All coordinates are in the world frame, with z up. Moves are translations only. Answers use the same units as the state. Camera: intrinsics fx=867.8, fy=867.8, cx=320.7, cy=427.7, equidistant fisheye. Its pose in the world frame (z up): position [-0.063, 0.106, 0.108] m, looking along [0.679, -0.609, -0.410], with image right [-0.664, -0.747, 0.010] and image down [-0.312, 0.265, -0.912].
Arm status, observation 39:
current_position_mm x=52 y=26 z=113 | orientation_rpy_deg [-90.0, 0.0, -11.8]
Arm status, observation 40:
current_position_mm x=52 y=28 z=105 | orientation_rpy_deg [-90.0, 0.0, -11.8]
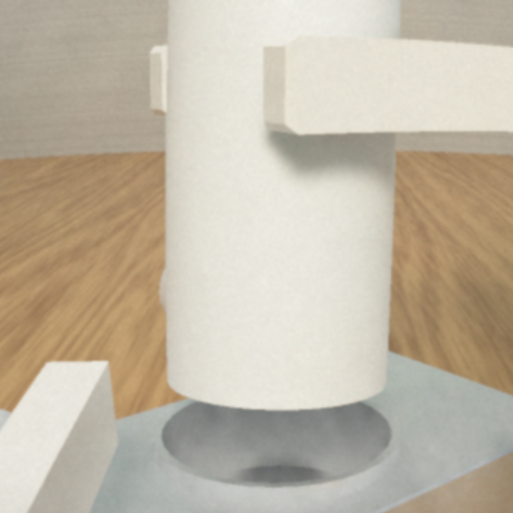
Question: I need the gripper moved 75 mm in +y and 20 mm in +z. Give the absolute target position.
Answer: x=52 y=103 z=125
